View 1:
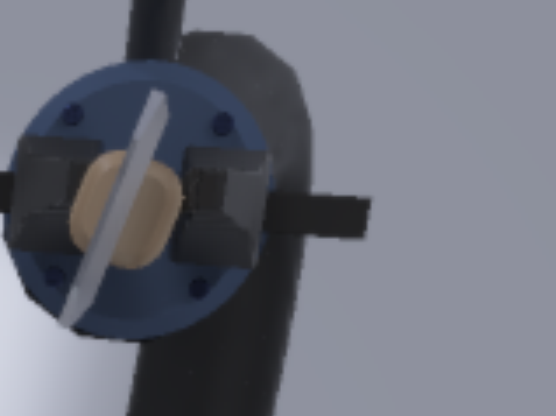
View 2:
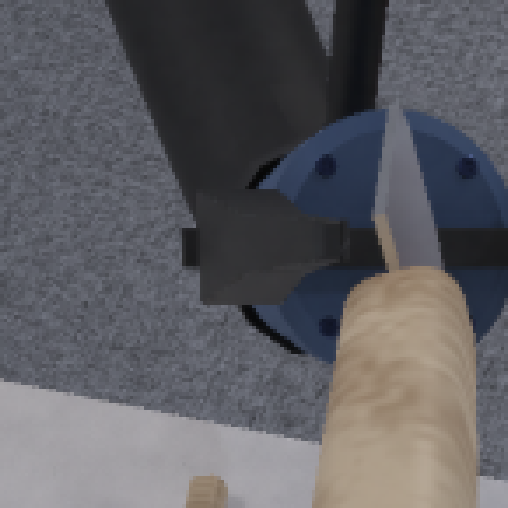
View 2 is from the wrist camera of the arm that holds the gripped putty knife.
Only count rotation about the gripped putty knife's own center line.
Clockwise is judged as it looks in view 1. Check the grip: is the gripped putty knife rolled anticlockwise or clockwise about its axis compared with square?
Clockwise
